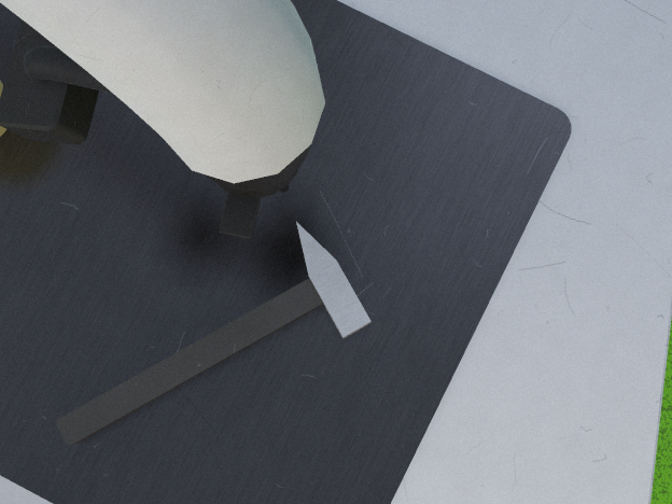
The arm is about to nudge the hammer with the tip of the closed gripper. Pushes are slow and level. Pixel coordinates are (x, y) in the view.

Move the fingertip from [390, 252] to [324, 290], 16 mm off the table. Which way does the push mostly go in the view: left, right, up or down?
left

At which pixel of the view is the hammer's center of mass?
[313, 296]

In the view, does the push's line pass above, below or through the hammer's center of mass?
Through it

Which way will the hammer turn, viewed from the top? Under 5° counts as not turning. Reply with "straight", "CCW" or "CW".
straight
